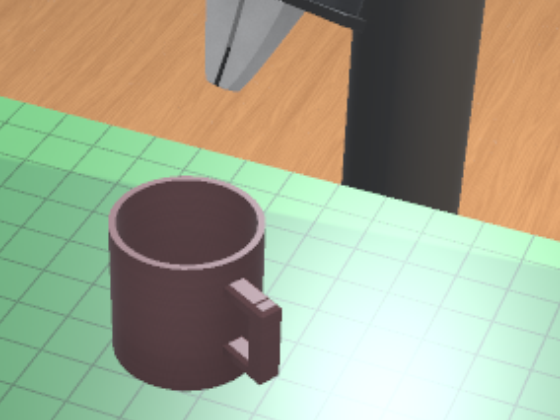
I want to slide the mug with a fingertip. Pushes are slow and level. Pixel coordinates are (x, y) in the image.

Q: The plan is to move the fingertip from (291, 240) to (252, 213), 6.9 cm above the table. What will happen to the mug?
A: It slides, and turns counterclockwise by about 20° (seen from above).

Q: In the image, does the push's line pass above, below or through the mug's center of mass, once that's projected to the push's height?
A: Above it
